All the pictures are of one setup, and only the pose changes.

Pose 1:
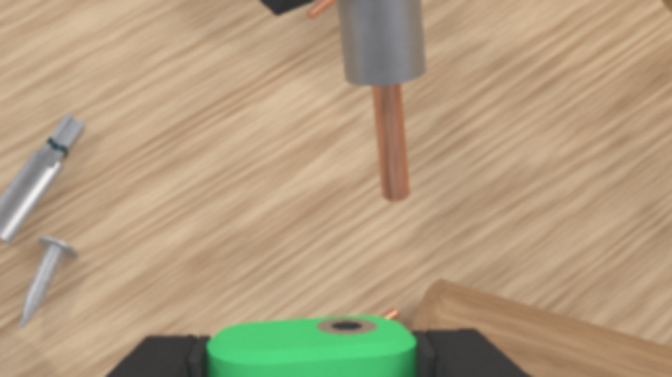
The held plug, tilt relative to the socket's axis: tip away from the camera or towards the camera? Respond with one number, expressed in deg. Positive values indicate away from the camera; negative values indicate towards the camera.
14
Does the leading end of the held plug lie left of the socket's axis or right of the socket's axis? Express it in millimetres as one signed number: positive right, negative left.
7.2
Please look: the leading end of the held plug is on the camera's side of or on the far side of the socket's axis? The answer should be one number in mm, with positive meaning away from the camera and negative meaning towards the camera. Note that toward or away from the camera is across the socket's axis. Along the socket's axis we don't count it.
-5.0
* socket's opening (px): (346, 326)

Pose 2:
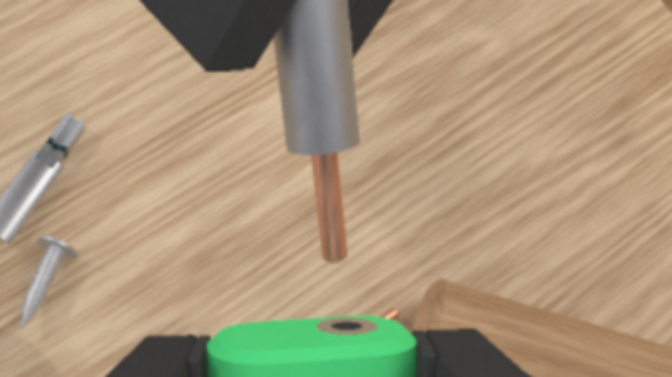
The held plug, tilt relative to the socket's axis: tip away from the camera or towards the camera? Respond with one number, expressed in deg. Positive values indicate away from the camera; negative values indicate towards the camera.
8
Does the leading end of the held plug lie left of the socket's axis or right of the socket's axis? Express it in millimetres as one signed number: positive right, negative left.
-1.7
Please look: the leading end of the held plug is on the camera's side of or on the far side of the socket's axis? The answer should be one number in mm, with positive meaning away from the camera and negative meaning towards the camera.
3.2
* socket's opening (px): (346, 326)

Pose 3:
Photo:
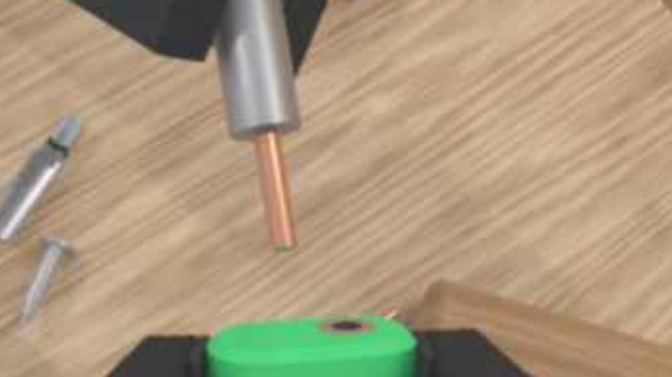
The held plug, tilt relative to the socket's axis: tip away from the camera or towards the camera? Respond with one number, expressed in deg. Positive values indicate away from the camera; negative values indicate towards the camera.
-16
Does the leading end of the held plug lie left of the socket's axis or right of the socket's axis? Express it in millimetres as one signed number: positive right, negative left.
-9.0
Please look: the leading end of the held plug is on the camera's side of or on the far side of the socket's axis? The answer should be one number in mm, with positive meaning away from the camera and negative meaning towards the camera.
-2.9
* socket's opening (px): (346, 326)

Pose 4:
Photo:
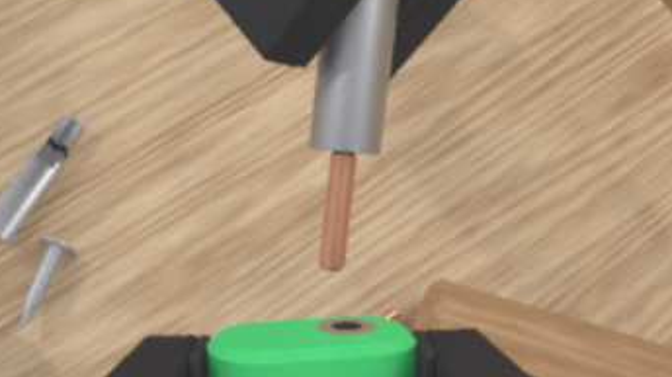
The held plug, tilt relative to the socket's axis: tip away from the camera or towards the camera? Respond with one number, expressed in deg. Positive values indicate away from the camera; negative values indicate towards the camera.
-7
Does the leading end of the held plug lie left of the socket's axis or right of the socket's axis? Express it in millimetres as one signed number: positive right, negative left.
-2.3
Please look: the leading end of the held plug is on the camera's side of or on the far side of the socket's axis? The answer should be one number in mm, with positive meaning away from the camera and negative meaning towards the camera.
2.0
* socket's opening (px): (346, 326)
